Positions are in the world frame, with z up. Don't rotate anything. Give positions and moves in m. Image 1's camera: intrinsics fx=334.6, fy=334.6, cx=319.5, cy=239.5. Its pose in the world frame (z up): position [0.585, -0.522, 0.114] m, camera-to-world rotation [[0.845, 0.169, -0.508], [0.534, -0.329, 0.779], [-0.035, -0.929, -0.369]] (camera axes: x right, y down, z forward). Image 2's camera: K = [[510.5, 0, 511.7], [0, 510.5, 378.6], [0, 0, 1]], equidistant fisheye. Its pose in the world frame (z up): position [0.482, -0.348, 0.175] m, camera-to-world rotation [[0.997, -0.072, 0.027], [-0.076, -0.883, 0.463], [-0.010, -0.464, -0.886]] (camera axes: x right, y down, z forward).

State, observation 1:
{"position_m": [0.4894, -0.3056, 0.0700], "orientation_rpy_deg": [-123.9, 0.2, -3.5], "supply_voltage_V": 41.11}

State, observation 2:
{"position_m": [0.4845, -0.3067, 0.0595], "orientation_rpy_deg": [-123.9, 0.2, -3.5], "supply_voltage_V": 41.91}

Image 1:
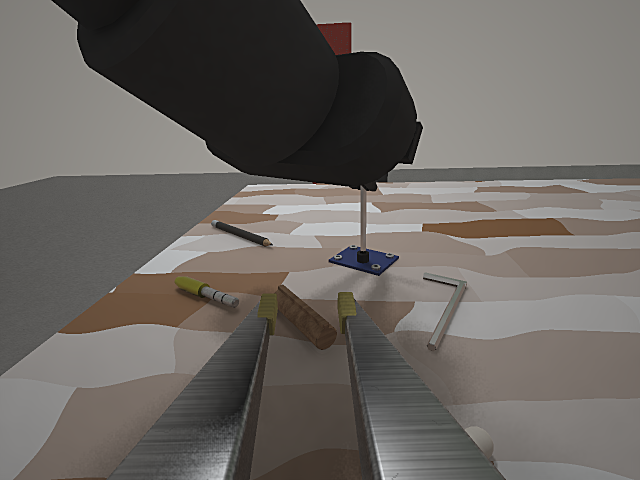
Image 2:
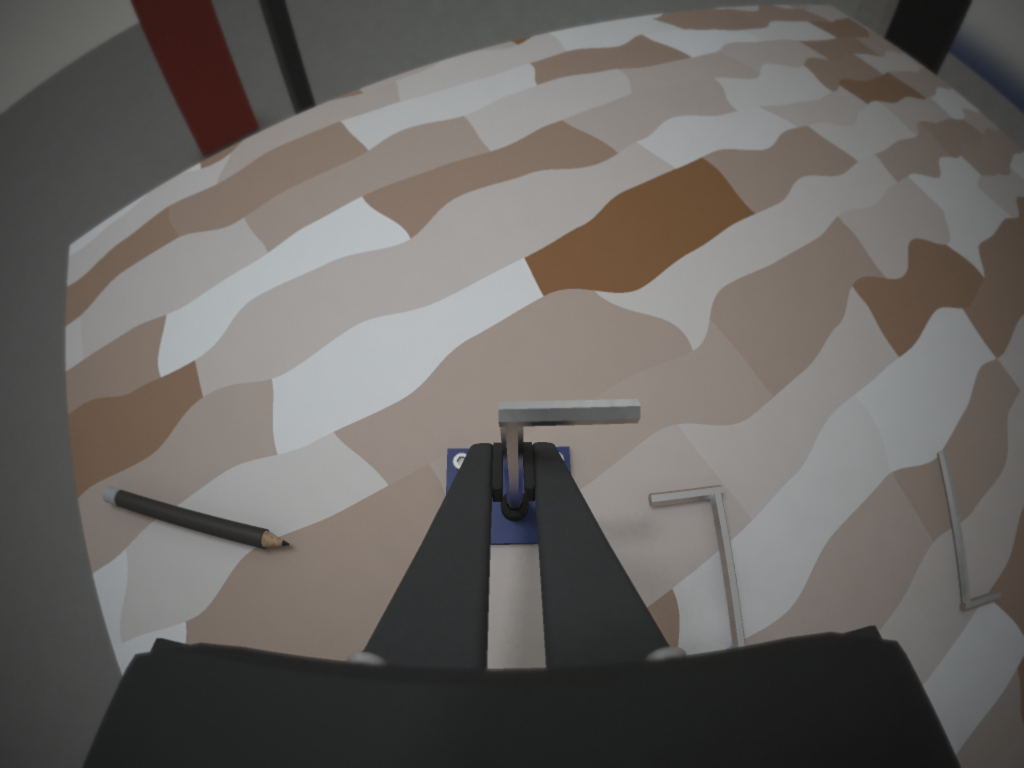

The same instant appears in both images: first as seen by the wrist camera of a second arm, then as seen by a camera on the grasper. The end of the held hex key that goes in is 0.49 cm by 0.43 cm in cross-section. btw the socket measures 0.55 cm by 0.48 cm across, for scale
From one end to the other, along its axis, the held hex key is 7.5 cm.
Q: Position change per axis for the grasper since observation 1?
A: [-0.0049, -0.0011, -0.0105]
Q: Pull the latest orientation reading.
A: [-123.9, 0.2, -3.5]
